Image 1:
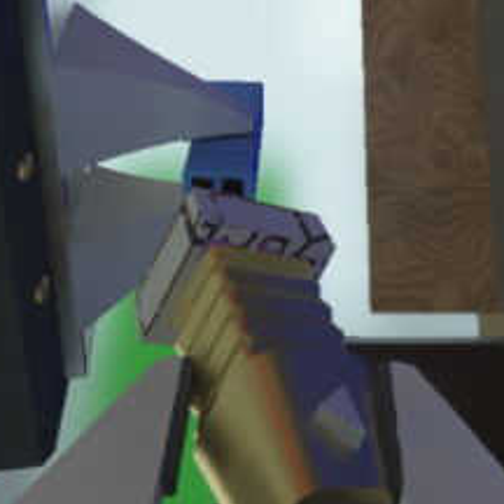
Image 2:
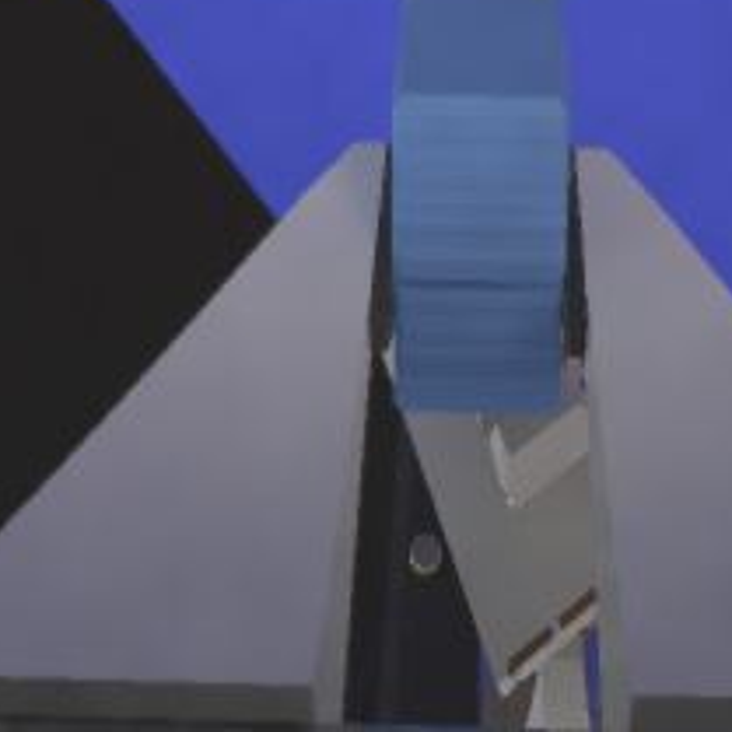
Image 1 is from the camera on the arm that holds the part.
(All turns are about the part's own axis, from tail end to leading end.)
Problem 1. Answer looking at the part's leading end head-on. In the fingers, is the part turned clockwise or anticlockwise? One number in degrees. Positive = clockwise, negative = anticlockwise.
-27
